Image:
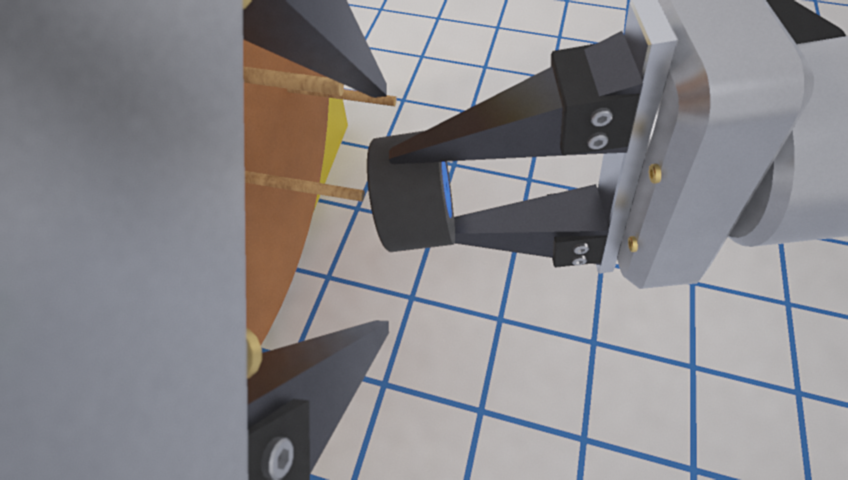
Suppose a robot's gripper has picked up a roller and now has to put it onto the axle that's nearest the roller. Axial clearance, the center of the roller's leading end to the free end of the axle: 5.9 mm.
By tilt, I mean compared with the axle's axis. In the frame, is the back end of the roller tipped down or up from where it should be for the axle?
up
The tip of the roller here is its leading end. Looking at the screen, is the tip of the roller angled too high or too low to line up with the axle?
Too low
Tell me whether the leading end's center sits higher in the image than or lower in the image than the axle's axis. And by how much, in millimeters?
1 mm higher
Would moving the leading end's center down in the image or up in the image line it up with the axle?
Down
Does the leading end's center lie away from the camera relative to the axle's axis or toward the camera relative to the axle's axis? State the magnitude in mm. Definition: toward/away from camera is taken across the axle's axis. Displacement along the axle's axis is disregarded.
1 mm away
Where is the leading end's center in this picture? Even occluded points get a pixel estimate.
(381, 195)
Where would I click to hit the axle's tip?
(363, 195)
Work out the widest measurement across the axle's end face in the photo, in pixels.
12
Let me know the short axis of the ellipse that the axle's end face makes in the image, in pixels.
3
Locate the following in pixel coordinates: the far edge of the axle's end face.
(364, 196)
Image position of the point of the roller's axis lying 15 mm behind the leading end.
(427, 189)
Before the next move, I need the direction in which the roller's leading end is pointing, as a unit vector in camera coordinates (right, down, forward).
[-0.98, 0.12, 0.14]
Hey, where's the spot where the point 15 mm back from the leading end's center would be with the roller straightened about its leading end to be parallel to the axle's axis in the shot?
(427, 203)
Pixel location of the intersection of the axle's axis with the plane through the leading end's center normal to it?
(380, 198)
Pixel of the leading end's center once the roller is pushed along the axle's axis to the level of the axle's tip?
(364, 193)
